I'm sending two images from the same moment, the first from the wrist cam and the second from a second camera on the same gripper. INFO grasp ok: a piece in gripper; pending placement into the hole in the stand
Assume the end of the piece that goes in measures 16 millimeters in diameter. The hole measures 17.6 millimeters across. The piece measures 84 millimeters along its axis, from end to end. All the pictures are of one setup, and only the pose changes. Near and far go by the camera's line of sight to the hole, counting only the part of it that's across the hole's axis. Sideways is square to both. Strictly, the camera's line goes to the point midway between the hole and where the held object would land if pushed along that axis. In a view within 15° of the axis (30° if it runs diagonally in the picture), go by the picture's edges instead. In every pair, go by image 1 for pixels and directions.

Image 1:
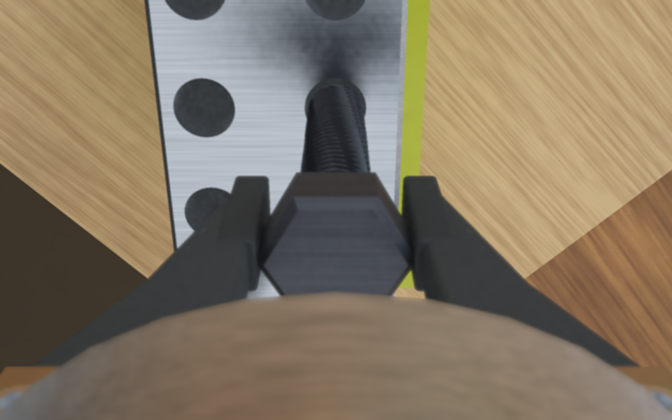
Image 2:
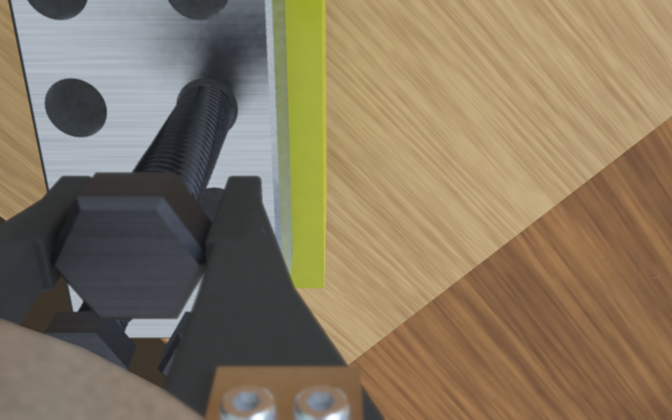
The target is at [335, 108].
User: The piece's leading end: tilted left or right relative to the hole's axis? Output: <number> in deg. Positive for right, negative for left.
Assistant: 0
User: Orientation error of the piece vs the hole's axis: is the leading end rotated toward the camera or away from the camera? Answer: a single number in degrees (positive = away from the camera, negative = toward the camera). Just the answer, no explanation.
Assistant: 0
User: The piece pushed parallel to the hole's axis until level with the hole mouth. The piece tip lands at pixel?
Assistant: [335, 108]

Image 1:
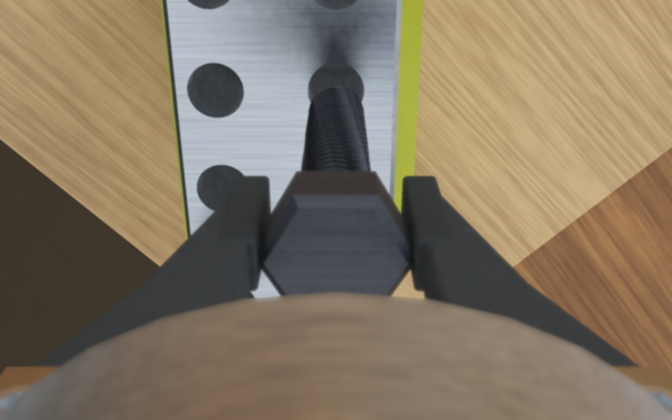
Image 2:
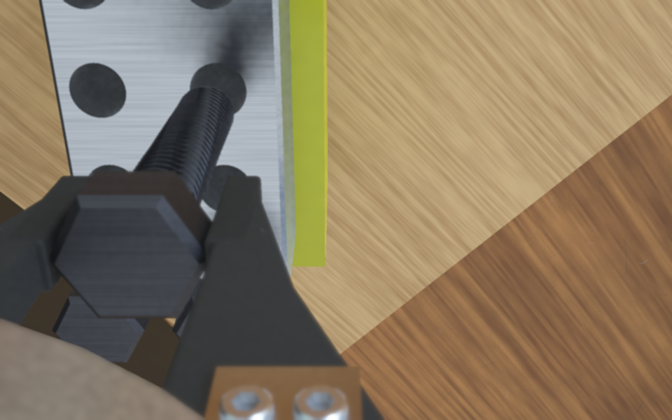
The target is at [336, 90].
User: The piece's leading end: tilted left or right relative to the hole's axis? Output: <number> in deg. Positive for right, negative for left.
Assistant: 0
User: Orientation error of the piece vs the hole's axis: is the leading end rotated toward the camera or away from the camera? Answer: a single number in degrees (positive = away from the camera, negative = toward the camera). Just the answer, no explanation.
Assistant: 0
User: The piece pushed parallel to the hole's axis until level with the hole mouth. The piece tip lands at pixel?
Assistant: [336, 90]

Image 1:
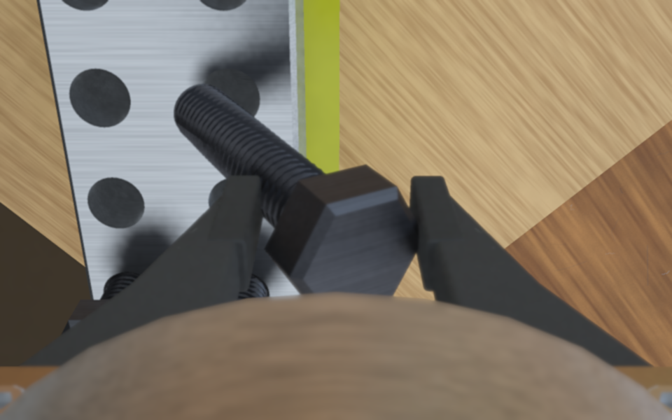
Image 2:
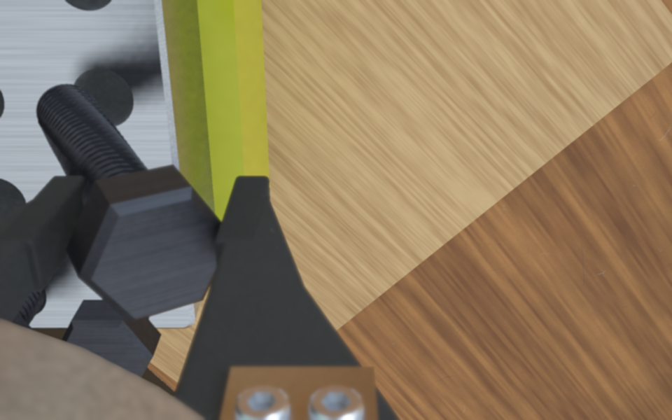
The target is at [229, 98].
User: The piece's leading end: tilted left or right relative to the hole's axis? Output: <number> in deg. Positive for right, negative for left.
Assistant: -27
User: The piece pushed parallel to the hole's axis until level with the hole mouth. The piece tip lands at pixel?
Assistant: [208, 97]

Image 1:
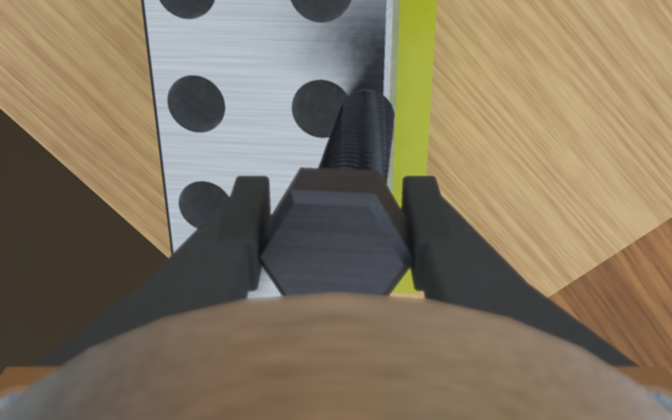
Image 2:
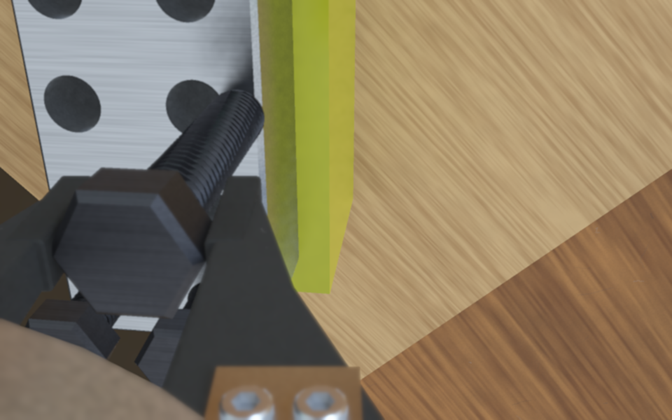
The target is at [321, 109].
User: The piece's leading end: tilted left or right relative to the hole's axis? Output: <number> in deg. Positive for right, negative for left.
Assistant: 0
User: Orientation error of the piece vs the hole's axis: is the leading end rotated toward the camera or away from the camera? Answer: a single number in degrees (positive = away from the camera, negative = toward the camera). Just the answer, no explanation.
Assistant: 1
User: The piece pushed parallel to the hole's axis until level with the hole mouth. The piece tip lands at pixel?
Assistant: [367, 112]

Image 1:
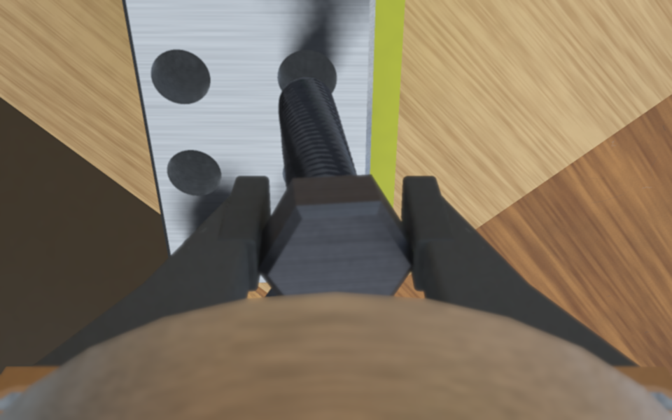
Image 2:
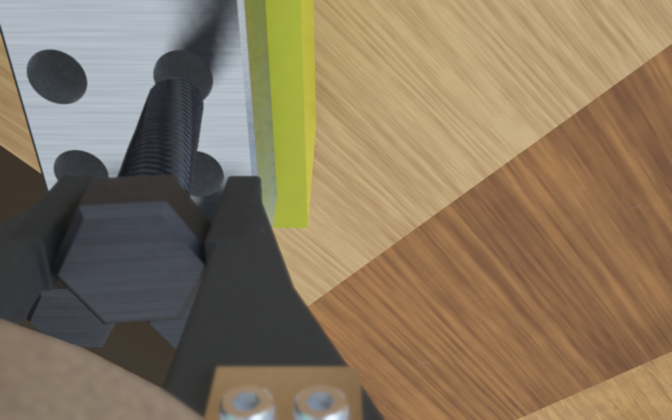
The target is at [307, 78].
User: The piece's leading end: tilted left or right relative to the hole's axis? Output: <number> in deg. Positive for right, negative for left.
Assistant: -6
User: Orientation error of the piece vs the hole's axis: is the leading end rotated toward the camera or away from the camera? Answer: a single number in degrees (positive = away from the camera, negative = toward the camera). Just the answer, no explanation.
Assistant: 7
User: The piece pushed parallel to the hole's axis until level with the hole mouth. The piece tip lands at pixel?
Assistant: [307, 83]

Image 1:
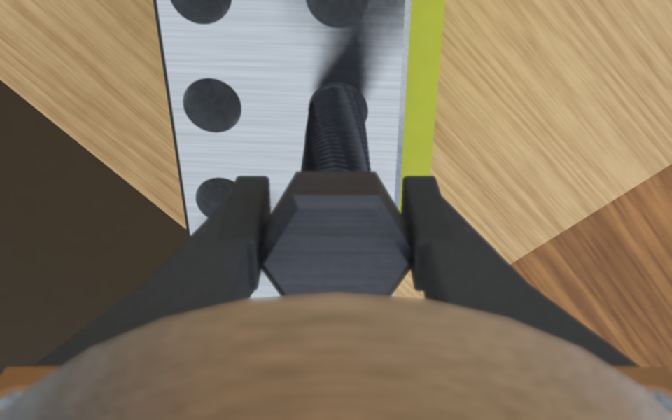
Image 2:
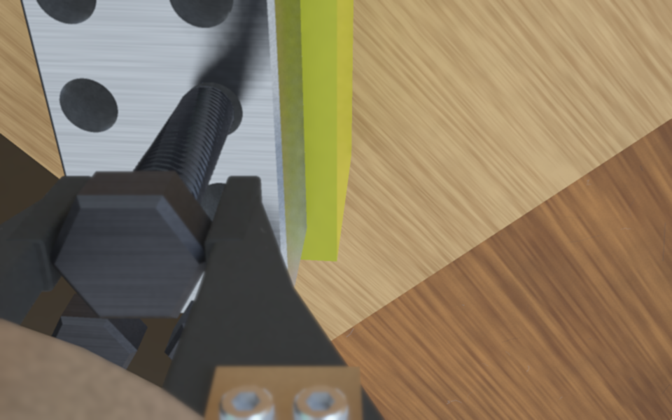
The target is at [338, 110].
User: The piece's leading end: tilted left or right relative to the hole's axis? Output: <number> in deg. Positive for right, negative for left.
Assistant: -3
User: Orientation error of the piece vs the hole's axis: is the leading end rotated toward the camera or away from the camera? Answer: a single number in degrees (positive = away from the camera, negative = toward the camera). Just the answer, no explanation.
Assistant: 8
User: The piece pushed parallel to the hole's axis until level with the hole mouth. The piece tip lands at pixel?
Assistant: [337, 103]
